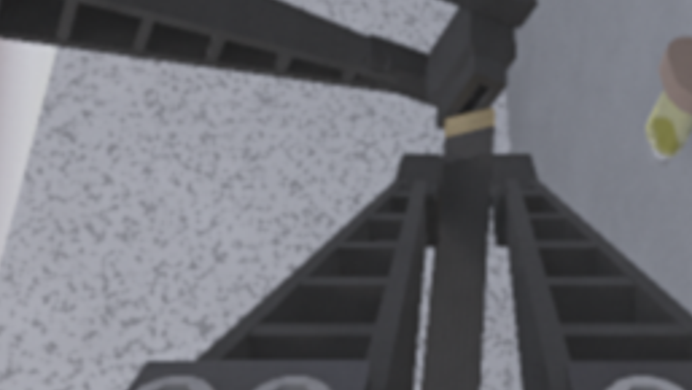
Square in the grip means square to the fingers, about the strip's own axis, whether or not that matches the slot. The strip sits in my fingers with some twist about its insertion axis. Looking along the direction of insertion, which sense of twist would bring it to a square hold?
Clockwise
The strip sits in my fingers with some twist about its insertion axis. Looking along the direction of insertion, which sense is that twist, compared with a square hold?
Counterclockwise
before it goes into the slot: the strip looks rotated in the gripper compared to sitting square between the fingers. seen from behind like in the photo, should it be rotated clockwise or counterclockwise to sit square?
clockwise
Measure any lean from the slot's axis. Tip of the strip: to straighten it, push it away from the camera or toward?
Away
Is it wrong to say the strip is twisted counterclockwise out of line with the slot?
Yes
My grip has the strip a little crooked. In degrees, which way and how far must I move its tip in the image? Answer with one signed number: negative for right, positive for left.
4°
